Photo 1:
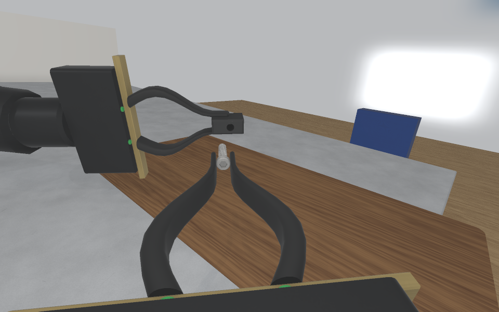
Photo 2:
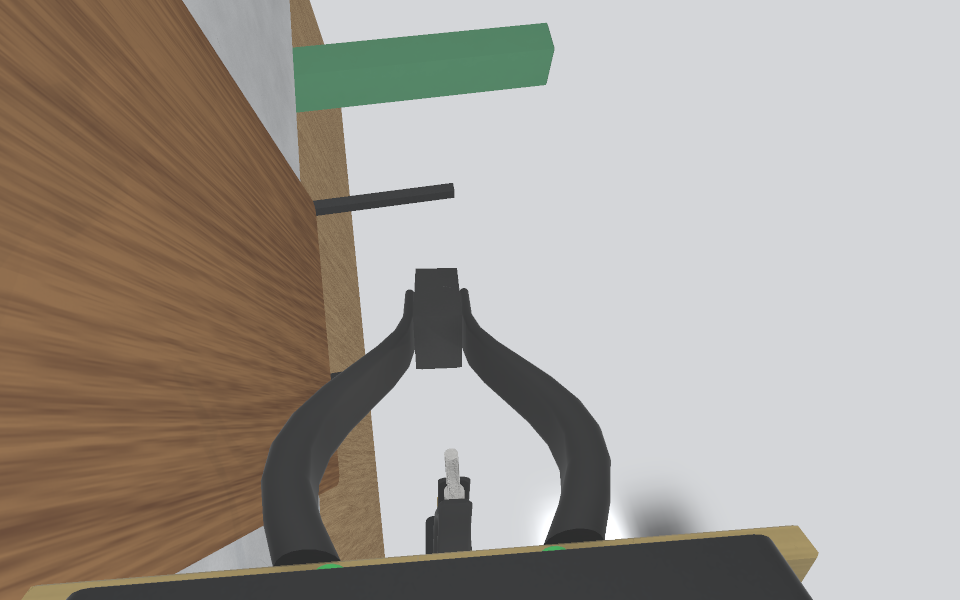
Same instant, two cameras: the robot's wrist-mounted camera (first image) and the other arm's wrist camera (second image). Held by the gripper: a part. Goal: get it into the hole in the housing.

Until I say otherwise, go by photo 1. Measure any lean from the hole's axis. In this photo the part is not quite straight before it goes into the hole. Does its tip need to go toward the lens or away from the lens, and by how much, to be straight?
Toward the lens, 3°

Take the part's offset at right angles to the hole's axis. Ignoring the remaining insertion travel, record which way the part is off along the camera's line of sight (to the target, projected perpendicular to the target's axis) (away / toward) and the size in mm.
Toward, 4.4 mm

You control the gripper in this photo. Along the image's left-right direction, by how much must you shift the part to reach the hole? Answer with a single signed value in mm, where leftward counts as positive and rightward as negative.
-8.3 mm

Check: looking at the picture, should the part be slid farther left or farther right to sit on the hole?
Farther right

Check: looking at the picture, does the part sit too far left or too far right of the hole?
Too far left
